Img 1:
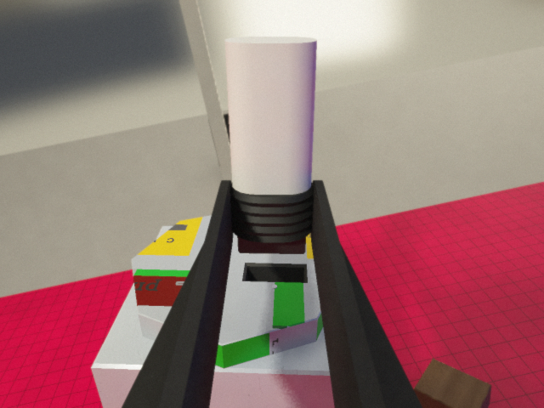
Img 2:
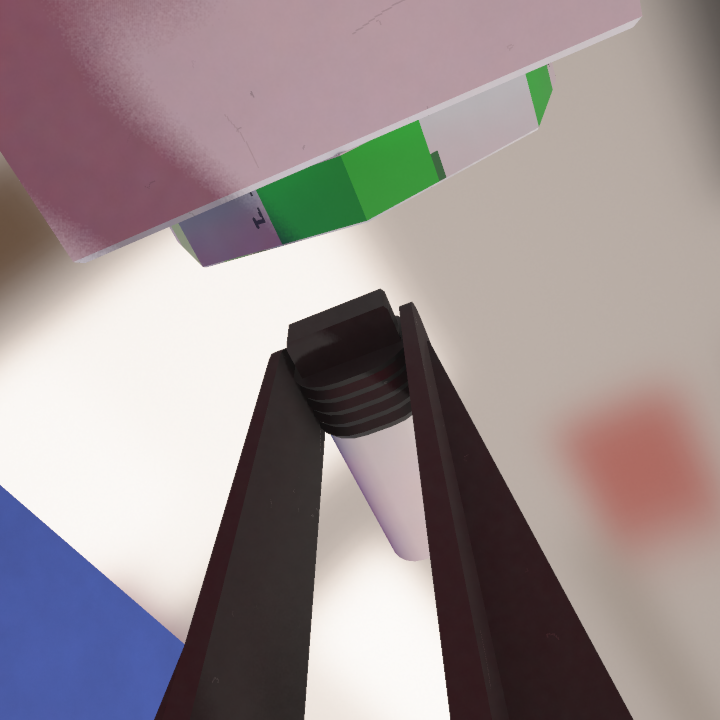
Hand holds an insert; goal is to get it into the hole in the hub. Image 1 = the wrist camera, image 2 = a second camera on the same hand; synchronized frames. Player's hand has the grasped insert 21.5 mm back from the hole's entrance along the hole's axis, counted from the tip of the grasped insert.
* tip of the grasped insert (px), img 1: (272, 246)
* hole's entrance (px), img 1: (275, 272)
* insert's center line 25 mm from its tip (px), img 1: (271, 178)
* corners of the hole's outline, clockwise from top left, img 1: (247, 264), (304, 265), (305, 281), (244, 279)
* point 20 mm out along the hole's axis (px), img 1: (275, 228)
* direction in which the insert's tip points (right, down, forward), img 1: [0.00, 0.89, 0.45]
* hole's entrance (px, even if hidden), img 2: (289, 202)
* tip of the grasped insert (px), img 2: (334, 315)
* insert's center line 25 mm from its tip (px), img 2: (379, 408)
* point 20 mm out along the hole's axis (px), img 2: (328, 285)
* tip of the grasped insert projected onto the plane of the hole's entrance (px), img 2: (288, 218)
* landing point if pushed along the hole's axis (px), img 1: (272, 296)
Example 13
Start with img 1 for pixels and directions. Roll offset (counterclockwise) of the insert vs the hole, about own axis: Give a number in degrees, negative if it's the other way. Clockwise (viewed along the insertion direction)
0
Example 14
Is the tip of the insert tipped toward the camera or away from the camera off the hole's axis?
toward
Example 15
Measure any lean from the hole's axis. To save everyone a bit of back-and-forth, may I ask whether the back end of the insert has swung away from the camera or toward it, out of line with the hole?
Away
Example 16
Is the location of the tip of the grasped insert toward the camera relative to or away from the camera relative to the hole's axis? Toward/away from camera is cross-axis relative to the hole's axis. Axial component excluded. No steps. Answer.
toward
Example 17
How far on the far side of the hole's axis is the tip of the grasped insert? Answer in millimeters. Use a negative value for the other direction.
-13.7
